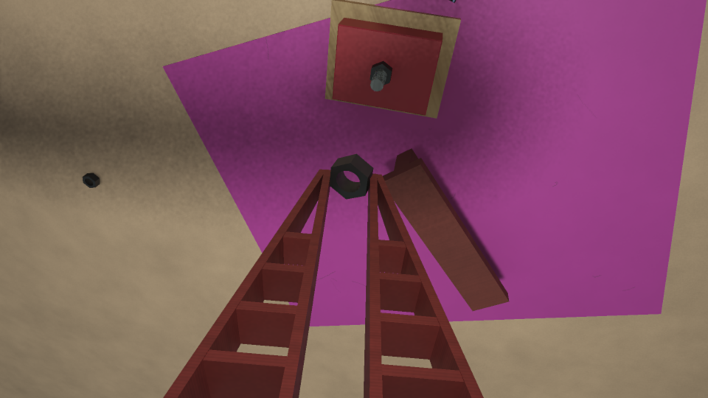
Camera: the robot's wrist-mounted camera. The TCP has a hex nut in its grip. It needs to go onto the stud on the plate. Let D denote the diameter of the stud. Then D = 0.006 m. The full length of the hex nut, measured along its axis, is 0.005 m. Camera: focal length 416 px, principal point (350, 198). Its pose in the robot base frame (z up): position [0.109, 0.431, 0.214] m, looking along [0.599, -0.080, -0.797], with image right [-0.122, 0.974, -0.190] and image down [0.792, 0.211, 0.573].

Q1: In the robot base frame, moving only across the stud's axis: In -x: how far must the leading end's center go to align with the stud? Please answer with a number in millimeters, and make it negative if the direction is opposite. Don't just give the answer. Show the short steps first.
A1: Move right ≈ -3.1 mm, along [0.18, 0.98, 0.00]
Move away from the camera ≈ 11.9 mm, along [0.98, -0.18, 0.00]
x: -3.1 × 0.18 + 11.9 × 0.98 = 11.1 mm
=> -11.1

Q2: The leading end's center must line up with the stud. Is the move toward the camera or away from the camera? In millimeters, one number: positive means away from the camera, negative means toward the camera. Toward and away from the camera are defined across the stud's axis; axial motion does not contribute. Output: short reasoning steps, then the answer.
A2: Leading end at (354, 171), stud at (376, 85)
Gap along the axis ≈ 89.1 mm
Pushed straight on, it lands at (392, 62)
Its miss has a component of 26.7 px toward the camera
Scale that way ≈ 2.25 px/mm
Offset = 26.7 / 2.25 = 11.9 mm
=> +11.9

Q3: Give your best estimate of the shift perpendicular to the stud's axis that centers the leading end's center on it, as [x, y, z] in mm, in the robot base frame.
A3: [11.1, -5.2, 0.0]

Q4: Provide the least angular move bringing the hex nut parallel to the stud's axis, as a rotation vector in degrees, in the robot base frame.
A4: [-8, -1, 0]

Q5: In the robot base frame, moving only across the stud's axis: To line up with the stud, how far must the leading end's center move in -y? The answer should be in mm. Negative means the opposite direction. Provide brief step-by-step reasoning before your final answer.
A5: Move right ≈ -3.1 mm, along [0.18, 0.98, 0.00]
Move away from the camera ≈ 11.9 mm, along [0.98, -0.18, 0.00]
y: -3.1 × 0.98 + 11.9 × -0.18 = -5.2 mm
=> +5.2

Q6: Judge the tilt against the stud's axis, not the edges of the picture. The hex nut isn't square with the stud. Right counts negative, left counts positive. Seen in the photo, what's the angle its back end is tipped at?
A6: 8°

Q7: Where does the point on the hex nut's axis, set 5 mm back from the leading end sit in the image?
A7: (348, 181)

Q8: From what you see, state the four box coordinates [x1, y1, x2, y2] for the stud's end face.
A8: [370, 79, 383, 91]

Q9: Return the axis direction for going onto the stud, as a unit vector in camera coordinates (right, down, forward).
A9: [0.19, -0.57, 0.80]

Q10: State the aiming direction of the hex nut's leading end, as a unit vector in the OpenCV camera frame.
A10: [0.33, -0.55, 0.77]

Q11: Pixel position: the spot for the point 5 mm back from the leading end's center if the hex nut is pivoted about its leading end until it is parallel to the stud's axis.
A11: (351, 182)
